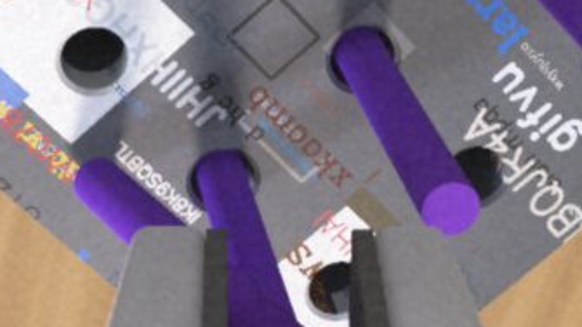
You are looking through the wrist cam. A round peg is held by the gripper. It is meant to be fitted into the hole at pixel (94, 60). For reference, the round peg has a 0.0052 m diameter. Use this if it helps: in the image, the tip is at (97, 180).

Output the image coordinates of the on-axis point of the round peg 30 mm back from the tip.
(217, 290)
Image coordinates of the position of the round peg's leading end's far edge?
(101, 203)
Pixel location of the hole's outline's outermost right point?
(128, 54)
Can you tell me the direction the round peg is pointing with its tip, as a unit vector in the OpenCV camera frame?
[-0.43, -0.30, 0.85]
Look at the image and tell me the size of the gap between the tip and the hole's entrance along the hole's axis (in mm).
3 mm
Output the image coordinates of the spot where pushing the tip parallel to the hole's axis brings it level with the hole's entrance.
(95, 169)
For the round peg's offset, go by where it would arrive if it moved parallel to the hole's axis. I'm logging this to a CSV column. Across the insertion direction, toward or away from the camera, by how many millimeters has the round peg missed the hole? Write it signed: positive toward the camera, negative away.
-12
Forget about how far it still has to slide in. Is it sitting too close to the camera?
No
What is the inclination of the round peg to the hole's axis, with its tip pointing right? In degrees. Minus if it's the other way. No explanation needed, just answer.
-17
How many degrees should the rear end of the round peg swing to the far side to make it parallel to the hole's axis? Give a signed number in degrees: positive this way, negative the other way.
4
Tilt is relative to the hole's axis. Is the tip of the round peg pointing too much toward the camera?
No
